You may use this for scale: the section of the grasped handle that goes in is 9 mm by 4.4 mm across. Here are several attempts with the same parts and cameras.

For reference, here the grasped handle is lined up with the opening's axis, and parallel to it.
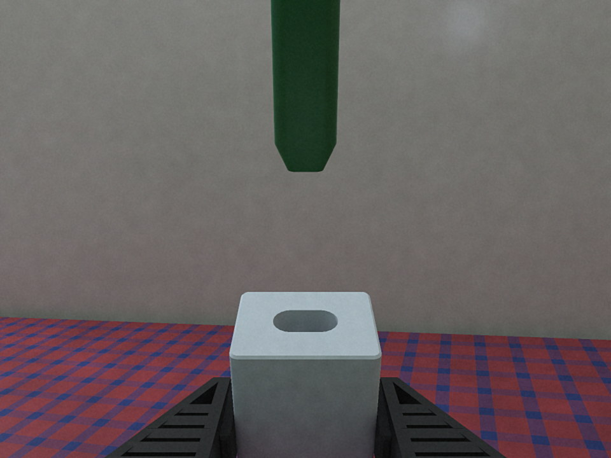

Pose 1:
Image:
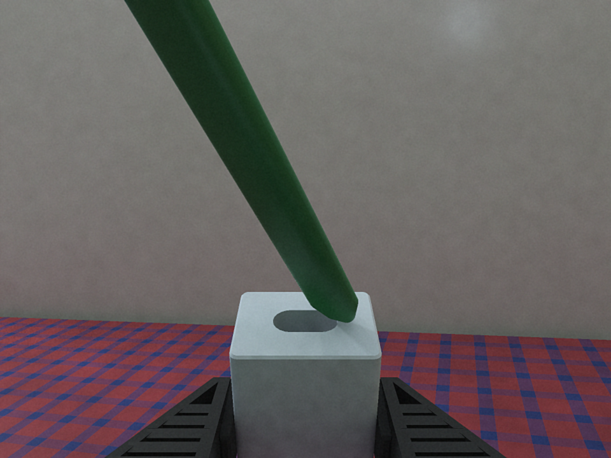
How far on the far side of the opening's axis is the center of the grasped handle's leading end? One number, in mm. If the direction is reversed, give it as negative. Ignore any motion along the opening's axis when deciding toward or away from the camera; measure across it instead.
1
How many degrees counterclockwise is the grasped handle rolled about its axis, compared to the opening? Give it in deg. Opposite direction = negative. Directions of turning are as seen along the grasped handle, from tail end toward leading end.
-33
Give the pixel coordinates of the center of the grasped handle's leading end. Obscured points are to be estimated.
[340, 314]
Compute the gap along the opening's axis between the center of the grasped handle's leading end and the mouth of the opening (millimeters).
1 mm

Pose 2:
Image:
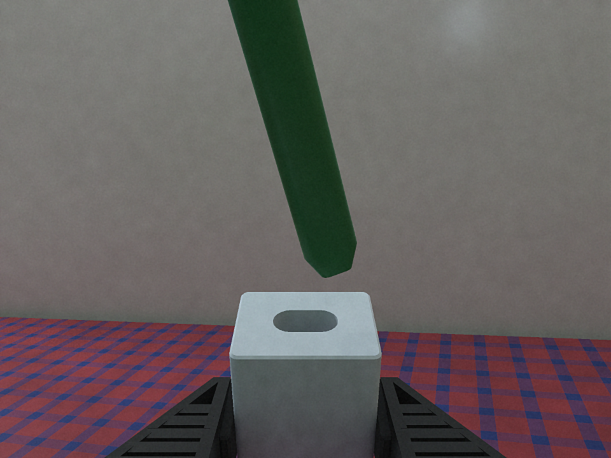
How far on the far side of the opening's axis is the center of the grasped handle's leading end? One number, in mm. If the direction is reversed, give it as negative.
1
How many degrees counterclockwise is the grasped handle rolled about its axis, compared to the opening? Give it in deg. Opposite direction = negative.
14
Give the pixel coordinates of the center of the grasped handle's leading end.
[336, 270]
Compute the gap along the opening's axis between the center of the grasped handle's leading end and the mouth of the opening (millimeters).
9 mm

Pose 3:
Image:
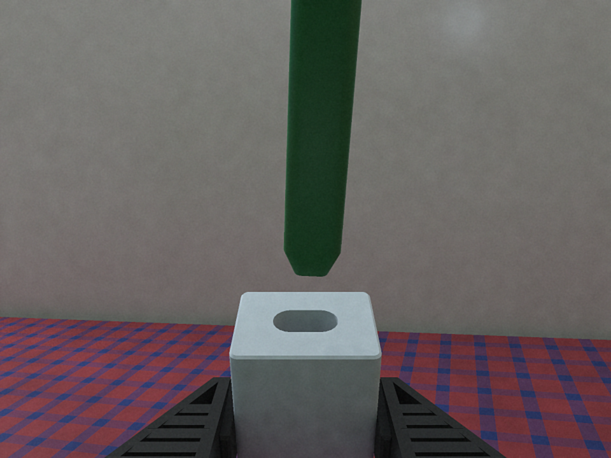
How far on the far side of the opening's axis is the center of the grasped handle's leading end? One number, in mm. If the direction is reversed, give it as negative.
-1
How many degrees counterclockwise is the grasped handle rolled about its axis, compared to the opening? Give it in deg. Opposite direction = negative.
0
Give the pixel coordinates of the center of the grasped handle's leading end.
[311, 272]
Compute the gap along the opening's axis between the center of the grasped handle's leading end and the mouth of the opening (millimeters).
10 mm

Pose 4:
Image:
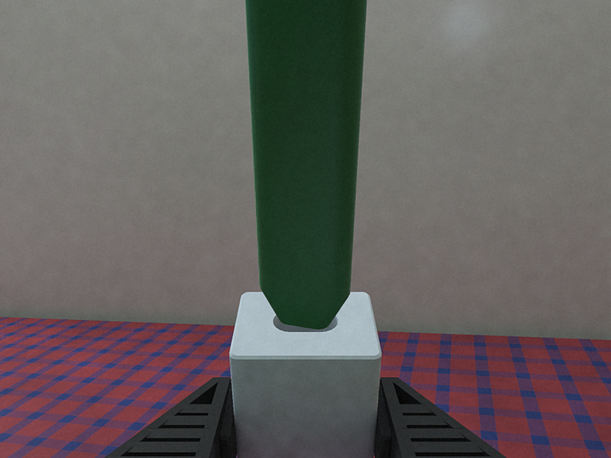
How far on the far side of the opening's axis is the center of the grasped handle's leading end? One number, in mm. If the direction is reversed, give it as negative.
-29
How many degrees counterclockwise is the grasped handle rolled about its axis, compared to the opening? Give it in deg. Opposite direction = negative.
-13
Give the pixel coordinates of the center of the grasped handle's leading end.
[304, 318]
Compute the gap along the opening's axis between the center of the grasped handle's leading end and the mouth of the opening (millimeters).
21 mm

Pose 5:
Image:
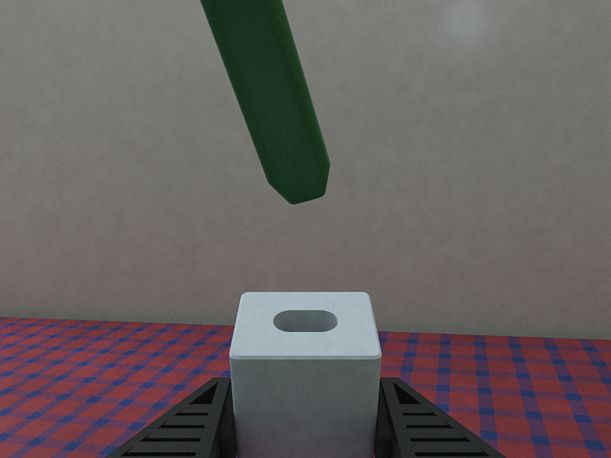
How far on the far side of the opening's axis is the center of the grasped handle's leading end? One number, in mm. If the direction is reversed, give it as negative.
-5
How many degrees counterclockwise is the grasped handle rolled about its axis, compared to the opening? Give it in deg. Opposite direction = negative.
0
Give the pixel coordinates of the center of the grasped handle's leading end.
[307, 196]
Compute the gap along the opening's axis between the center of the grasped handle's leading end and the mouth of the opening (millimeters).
25 mm

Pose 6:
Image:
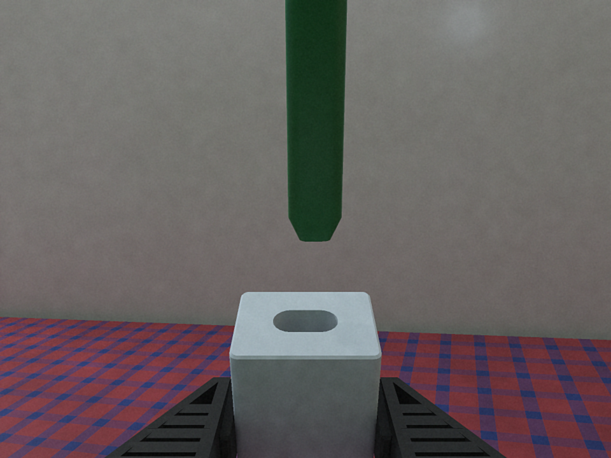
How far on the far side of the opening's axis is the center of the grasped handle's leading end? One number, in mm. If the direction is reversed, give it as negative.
6
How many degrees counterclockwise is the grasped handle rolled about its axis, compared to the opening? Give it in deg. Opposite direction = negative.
1
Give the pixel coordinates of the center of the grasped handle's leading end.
[314, 238]
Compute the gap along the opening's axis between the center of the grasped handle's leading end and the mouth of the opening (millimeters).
13 mm

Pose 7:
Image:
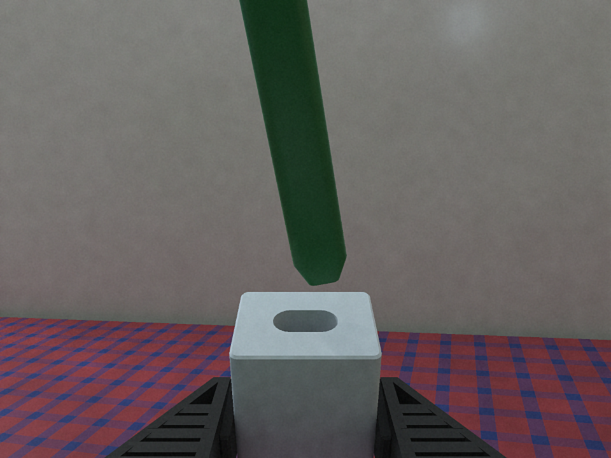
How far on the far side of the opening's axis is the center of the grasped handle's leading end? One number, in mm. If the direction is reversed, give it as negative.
3
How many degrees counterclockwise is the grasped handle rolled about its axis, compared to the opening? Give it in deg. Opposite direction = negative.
3
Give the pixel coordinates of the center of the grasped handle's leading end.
[323, 280]
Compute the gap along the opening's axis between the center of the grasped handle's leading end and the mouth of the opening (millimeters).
7 mm
